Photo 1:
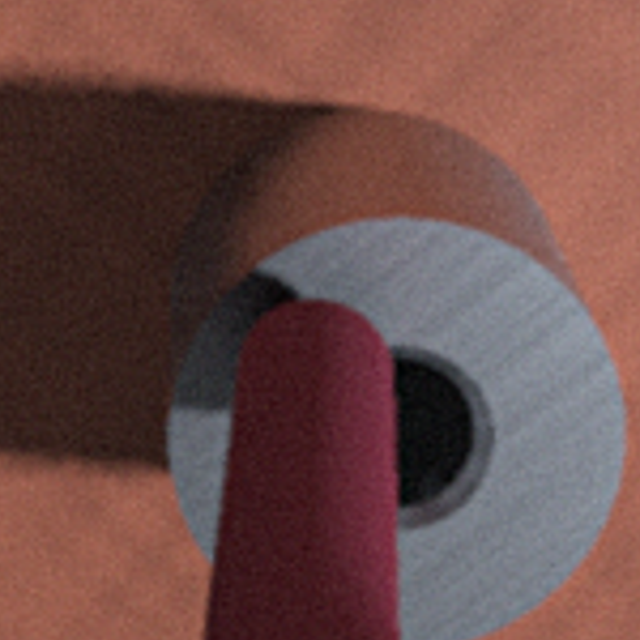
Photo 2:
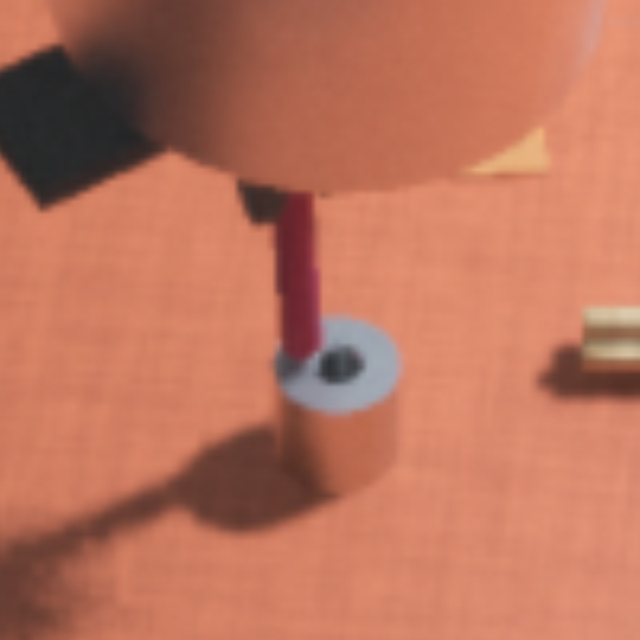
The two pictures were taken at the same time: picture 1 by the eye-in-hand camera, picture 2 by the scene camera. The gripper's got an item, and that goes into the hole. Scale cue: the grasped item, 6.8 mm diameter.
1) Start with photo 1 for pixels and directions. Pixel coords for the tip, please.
(315, 369)

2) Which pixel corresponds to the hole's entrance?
(397, 439)

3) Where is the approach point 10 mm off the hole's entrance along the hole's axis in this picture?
(416, 527)

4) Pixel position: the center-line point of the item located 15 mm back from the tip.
(308, 512)

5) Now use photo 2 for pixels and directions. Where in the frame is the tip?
(301, 345)

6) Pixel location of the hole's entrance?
(336, 364)

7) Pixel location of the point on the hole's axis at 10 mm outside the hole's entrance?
(337, 321)

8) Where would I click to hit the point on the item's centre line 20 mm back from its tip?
(296, 264)

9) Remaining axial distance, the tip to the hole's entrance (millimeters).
3 mm

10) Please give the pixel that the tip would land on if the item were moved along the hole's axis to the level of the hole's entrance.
(301, 357)

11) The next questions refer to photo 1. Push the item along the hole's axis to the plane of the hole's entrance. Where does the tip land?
(312, 347)

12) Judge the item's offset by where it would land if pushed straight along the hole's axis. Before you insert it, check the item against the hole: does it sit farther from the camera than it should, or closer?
Closer

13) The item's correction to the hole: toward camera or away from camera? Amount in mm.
Away from camera, 5 mm.

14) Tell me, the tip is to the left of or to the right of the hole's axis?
left

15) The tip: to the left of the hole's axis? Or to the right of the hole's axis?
left

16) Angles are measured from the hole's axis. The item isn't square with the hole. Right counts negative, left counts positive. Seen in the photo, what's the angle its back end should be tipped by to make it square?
-4°

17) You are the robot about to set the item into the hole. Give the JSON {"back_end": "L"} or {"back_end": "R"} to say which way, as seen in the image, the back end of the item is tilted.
{"back_end": "L"}
